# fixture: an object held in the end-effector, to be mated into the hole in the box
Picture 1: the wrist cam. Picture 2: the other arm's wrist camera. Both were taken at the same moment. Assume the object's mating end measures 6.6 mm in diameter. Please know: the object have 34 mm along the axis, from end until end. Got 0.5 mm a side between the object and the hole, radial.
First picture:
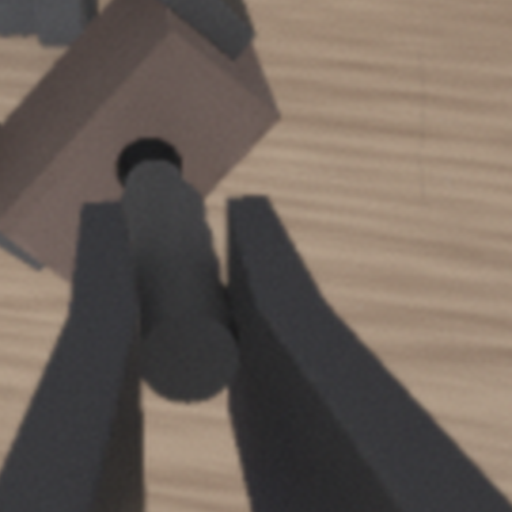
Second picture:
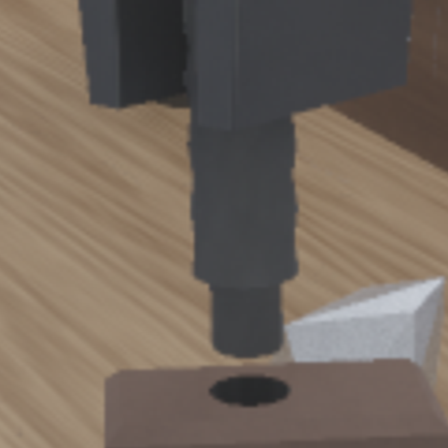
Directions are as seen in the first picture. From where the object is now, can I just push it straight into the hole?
Yes. It's lined up and straight, so guide it straight in.
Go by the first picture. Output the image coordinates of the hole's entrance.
[149, 168]
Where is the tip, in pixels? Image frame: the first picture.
[154, 186]
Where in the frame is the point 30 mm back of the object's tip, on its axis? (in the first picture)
[183, 335]
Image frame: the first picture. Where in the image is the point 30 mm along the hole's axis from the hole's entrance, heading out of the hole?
[176, 310]
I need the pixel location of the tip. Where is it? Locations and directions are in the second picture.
[247, 346]
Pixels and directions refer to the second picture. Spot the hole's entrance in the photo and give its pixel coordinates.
[249, 390]
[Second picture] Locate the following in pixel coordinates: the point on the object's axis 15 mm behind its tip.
[243, 188]
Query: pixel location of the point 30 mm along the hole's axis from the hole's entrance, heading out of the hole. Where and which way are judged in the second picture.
[241, 71]
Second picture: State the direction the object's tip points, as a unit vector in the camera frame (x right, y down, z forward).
[0.05, 0.97, 0.24]
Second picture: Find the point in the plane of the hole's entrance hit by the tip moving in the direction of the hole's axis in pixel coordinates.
[248, 389]
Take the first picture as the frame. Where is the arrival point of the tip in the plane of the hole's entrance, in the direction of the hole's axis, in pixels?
[151, 168]
